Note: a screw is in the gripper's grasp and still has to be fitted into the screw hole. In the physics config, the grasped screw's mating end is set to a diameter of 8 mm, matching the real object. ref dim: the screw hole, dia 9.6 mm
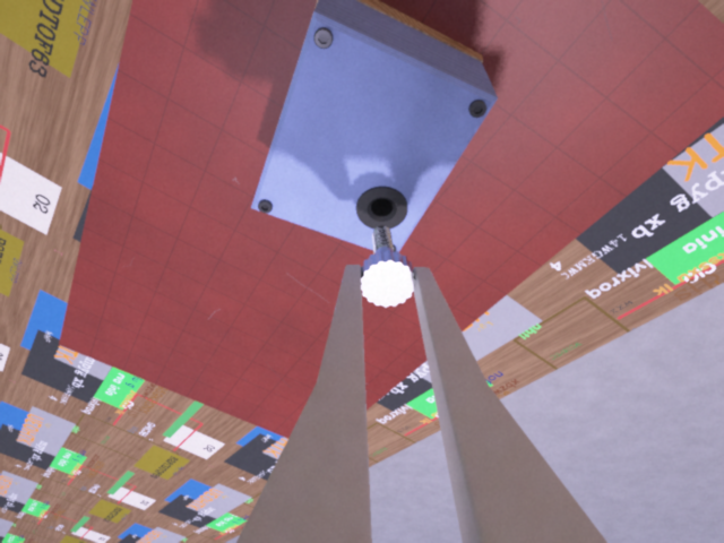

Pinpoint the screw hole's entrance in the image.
(381, 209)
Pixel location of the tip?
(381, 233)
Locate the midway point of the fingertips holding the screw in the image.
(386, 273)
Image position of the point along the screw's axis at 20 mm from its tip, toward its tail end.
(384, 259)
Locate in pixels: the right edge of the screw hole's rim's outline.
(393, 209)
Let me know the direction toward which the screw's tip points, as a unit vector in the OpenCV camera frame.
[-0.02, -0.54, 0.84]
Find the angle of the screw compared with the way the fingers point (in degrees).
0°
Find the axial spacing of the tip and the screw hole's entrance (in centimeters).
1.33 cm
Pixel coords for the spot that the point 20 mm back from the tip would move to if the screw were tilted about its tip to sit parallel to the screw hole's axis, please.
(381, 266)
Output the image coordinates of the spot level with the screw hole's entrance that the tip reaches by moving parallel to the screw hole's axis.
(381, 214)
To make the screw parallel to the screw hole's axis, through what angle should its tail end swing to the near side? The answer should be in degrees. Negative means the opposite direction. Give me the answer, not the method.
-10
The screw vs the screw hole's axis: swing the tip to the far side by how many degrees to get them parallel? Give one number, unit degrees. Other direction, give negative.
-10
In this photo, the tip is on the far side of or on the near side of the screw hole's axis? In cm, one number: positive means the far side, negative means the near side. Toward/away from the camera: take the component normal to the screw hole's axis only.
+0.25
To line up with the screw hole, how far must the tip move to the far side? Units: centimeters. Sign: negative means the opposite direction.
-0.25
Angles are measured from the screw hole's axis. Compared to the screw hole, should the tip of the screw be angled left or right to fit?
Right.
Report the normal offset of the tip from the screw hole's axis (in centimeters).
0.25 cm
